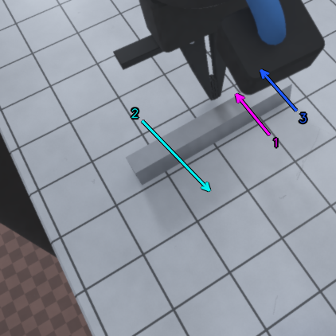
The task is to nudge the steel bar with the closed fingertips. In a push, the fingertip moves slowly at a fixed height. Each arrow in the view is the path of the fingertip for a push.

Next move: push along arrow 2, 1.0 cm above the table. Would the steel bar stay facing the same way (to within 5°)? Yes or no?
No
